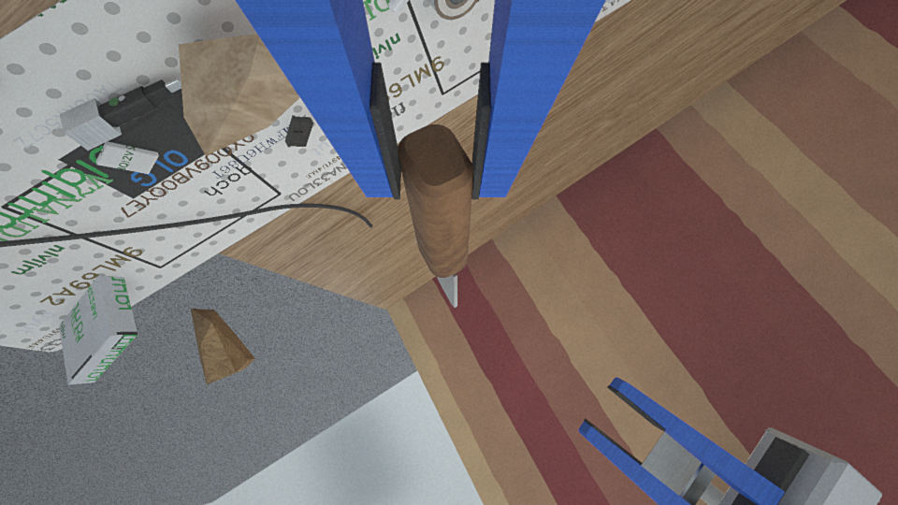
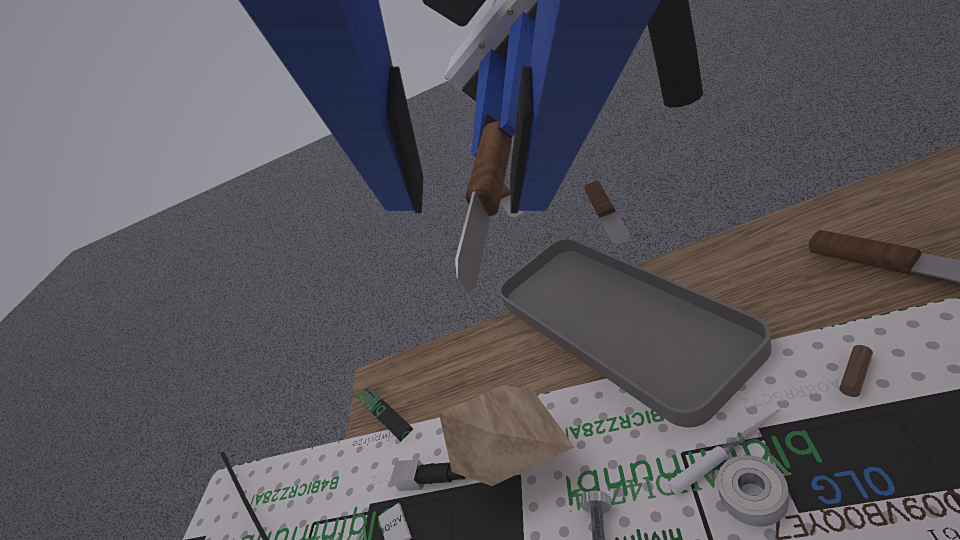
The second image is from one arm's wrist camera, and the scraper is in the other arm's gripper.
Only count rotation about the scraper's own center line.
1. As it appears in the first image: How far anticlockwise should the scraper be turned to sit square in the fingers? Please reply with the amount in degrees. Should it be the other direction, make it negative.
-28
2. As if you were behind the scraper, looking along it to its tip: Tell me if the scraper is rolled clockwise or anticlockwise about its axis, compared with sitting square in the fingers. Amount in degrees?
Anticlockwise, 28°
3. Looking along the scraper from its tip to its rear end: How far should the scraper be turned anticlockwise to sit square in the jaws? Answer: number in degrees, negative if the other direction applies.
28
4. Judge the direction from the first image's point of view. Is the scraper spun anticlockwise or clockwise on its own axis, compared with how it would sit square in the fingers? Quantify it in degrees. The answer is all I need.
Anticlockwise, 28°
